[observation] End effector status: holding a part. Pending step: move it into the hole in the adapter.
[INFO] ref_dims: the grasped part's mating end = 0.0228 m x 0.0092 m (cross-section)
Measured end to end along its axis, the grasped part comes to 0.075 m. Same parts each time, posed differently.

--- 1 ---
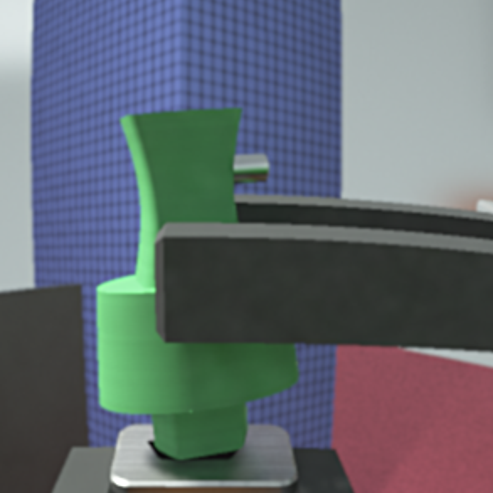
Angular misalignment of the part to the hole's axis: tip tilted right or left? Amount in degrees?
Right, 4.3°

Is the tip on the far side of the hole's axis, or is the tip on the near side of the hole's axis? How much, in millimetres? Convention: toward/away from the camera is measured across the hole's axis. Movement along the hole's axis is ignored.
0 mm

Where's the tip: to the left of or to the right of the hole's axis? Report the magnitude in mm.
Right, 3 mm

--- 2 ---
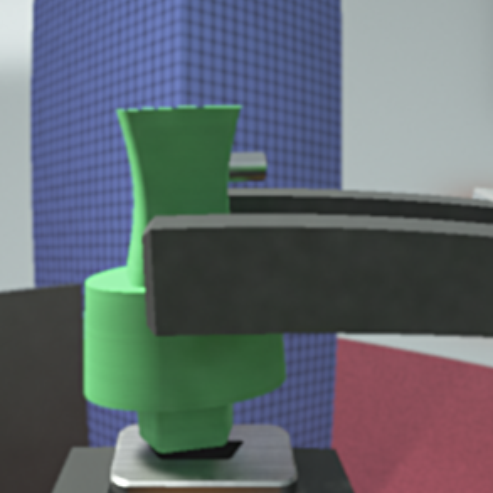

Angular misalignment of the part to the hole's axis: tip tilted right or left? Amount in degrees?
Right, 1.6°

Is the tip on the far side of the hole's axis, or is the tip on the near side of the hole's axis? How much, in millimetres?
Far side, 1 mm

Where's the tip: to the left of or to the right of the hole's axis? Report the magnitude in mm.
Left, 1 mm

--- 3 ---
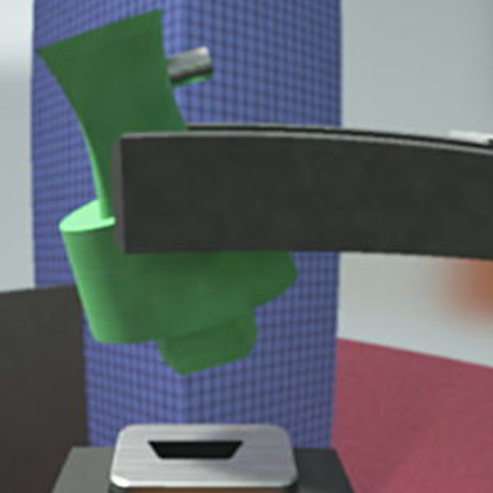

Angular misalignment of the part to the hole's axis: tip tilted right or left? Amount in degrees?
Right, 16.4°

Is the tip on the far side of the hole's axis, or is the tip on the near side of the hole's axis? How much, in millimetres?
Far side, 4 mm

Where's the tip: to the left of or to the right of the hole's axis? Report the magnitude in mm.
Right, 4 mm
